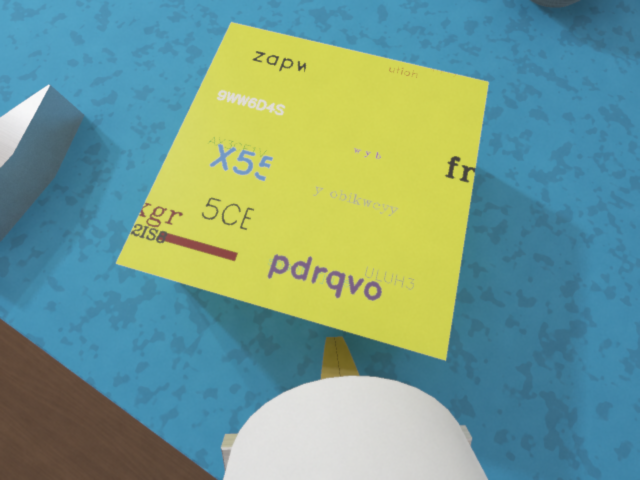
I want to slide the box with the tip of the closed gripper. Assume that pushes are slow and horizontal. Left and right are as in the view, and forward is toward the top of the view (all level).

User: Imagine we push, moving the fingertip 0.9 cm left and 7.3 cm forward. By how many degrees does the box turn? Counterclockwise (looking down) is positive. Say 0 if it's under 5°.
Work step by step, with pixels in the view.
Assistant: The push goes from [334, 342] to [319, 223].
In the view, it goes mostly up.
The center of mass is at [320, 189]. Projected to the push's height, it's at [319, 205].
The push's line passes through the center of mass.
Pushing up, through the center of mass, slides it with almost no turn.
Answer: 0

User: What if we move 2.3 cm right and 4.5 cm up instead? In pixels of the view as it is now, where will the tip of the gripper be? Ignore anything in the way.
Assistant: [393, 350]

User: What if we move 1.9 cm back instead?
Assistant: [334, 378]

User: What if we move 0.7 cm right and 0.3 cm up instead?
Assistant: [346, 342]
